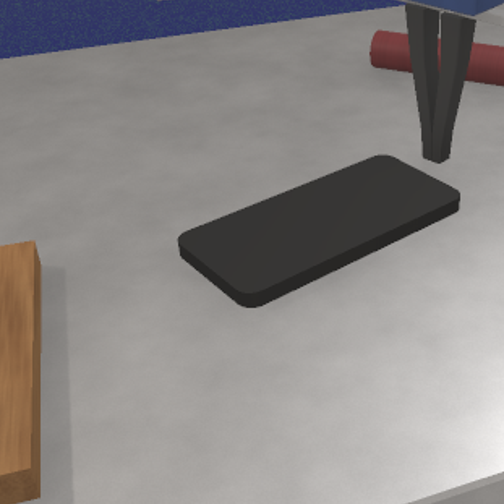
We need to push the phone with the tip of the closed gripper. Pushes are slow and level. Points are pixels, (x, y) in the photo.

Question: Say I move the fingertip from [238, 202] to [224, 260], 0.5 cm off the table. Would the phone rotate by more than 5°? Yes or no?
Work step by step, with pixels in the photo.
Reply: In the photo, it goes mostly down.
The center of mass is at [324, 221].
The push's line passes left of the center of mass.
Pushing down, left of the center of mass, turns it counterclockwise.
Answer: Yes
